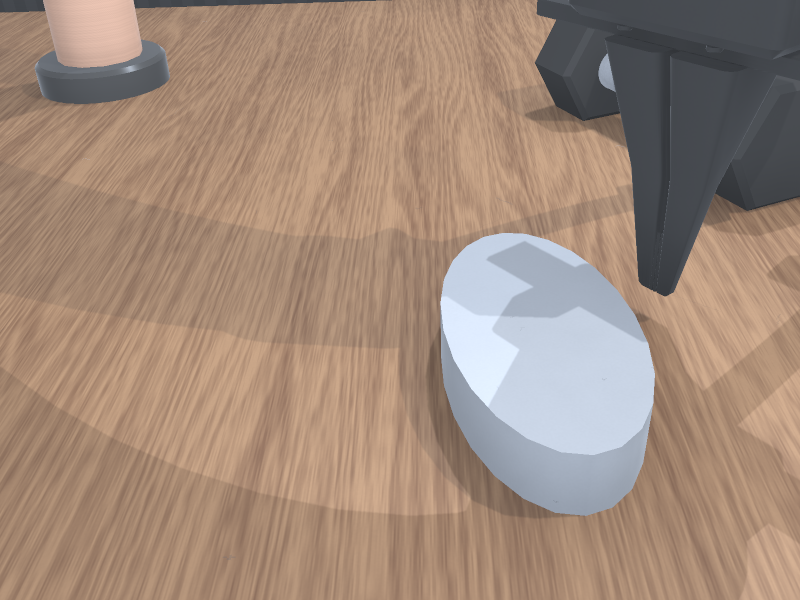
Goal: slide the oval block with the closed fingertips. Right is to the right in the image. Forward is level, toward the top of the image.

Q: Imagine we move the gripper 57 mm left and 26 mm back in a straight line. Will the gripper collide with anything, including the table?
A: Yes
